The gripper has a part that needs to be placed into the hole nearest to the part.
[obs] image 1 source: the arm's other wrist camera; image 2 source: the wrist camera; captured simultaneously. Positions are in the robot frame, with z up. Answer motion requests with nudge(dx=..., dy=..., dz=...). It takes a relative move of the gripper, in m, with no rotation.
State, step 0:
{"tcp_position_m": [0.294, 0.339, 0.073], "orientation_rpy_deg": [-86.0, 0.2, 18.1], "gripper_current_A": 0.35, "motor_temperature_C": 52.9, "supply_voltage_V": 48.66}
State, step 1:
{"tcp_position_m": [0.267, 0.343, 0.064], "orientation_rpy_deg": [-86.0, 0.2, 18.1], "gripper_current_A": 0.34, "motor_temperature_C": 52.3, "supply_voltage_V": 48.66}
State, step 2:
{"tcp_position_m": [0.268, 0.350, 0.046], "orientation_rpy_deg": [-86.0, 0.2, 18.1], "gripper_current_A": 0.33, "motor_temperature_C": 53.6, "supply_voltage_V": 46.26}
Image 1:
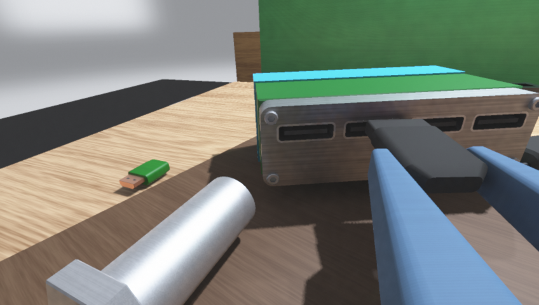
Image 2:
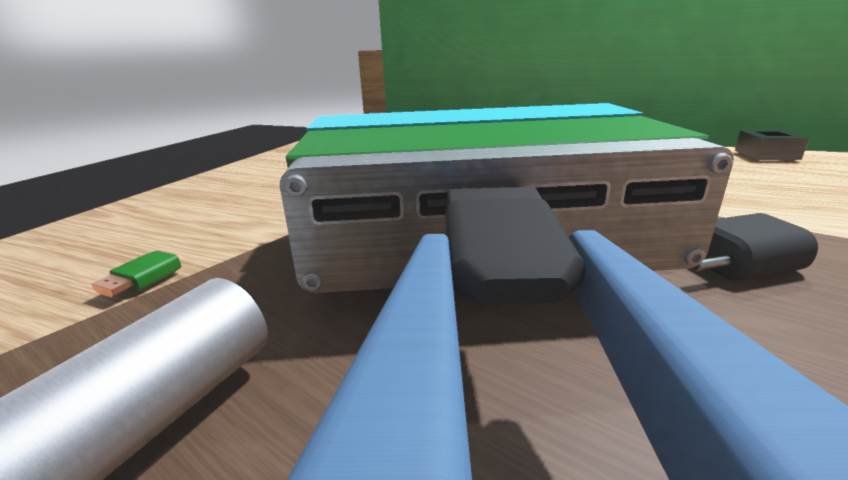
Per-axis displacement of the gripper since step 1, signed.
[0.001, 0.007, -0.018]
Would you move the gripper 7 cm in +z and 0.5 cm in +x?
nudge(dx=0.005, dy=0.000, dz=0.070)
